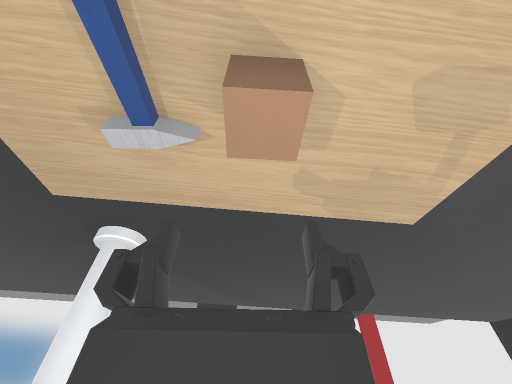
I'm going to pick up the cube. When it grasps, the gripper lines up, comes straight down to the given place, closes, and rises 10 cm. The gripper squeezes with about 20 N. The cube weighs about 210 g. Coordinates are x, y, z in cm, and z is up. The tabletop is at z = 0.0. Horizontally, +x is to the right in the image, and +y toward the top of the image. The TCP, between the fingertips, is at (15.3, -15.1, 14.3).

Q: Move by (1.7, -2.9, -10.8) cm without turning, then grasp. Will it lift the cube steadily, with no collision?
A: No.

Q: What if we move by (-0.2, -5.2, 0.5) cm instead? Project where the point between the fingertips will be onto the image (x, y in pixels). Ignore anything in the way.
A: (240, 271)

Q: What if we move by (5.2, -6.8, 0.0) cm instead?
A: (308, 273)

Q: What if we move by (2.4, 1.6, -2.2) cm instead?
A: (281, 182)

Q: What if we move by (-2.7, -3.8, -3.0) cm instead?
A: (212, 220)

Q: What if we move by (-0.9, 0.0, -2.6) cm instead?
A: (228, 194)

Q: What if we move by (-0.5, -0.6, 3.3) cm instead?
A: (226, 290)

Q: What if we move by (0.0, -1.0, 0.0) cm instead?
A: (241, 237)

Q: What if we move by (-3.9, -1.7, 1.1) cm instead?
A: (175, 257)
